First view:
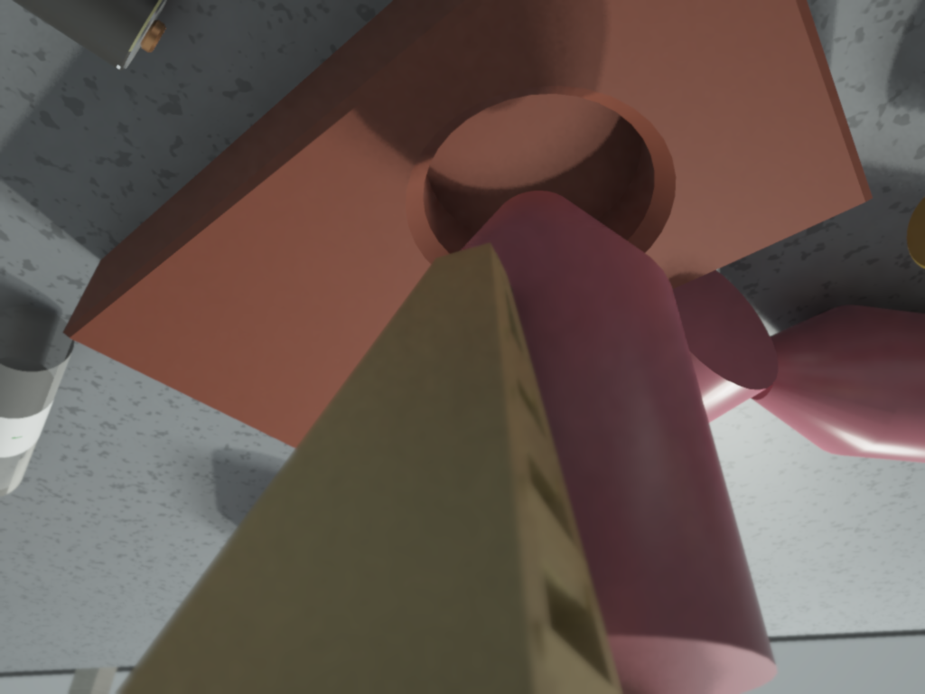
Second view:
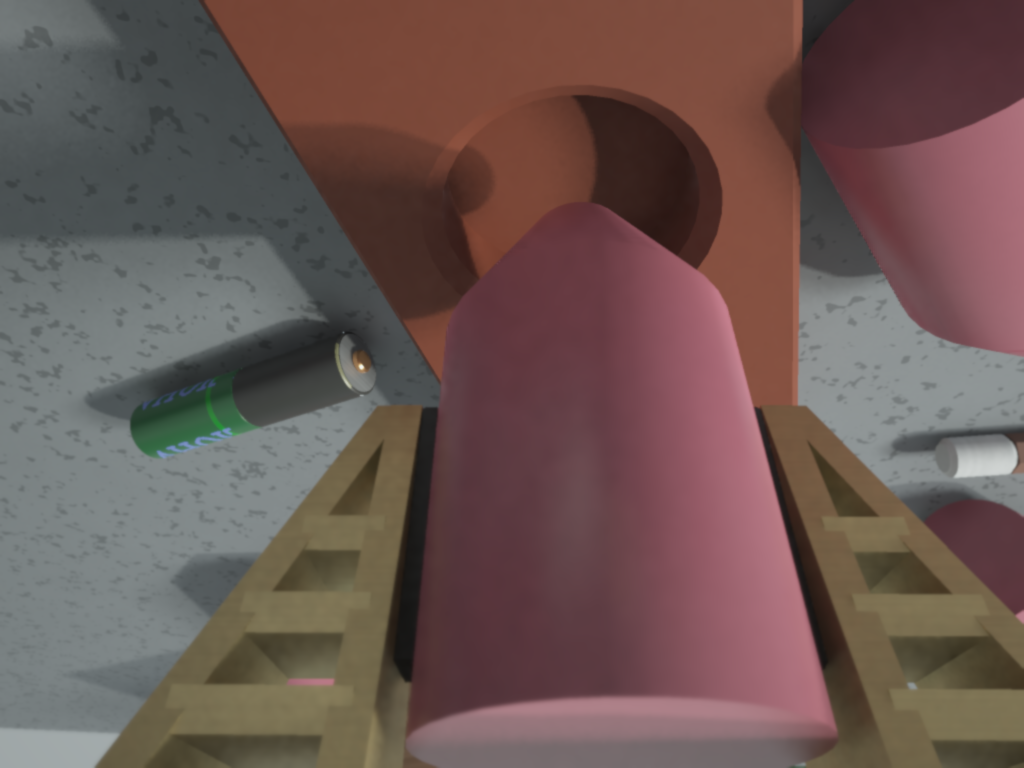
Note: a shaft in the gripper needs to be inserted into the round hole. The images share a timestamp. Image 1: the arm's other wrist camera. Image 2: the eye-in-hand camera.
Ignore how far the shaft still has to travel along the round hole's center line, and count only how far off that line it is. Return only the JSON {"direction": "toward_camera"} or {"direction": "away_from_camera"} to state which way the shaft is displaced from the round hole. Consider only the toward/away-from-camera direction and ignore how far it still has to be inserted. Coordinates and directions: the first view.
{"direction": "away_from_camera"}
